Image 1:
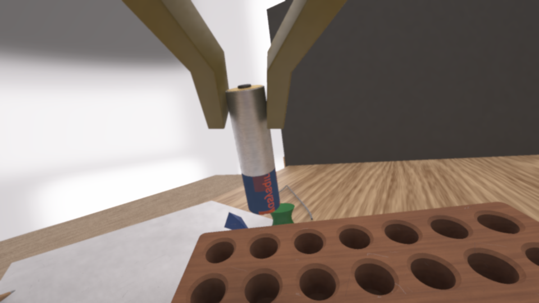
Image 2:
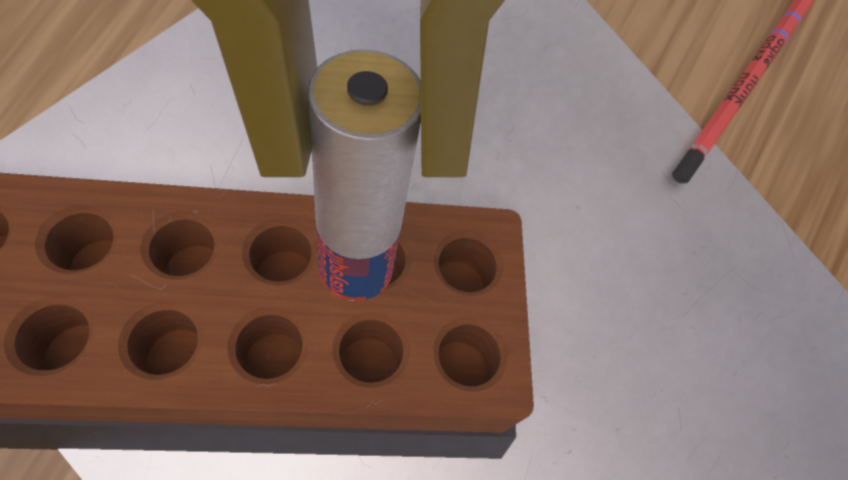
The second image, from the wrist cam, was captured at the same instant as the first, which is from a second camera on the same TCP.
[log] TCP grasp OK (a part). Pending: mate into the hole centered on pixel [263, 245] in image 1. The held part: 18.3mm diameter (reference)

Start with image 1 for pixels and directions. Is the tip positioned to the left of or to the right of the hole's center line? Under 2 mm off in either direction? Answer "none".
Right

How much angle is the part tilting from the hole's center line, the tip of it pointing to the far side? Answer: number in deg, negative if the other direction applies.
+2

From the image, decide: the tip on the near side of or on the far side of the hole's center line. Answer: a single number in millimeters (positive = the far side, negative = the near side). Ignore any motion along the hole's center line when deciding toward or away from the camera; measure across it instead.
-10.9

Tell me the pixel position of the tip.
(264, 204)

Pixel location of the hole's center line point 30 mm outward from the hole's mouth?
(256, 207)

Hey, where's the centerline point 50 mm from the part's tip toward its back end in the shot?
(249, 119)

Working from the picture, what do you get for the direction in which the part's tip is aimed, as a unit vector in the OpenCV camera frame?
[0.13, 0.92, 0.38]

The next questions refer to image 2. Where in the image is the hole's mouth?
(371, 348)

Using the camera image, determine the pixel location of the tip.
(356, 267)

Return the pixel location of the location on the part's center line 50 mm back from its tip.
(363, 147)

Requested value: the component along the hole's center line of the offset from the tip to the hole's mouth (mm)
37.5 mm

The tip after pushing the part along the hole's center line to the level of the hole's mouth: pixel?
(352, 315)

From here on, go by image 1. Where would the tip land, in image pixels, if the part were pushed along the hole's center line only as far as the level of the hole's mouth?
(272, 256)
